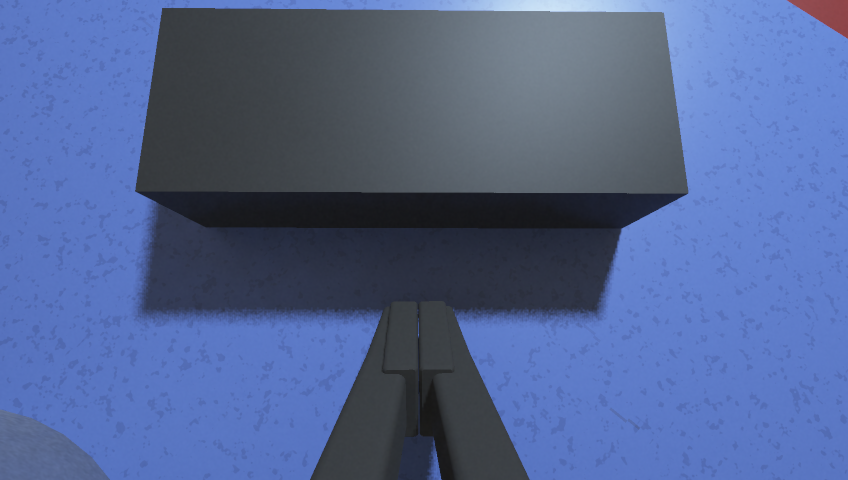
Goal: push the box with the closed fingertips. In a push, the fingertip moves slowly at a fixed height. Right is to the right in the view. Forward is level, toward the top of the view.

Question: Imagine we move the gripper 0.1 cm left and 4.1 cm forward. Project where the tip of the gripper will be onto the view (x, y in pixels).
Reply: [416, 168]

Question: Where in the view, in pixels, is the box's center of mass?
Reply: [415, 129]

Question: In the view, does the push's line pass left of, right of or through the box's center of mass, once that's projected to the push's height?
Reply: Through it

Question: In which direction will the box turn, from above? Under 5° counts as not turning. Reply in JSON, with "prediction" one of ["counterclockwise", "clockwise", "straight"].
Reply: {"prediction": "straight"}

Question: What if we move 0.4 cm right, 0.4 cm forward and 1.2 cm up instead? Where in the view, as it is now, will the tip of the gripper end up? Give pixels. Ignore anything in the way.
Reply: [437, 309]
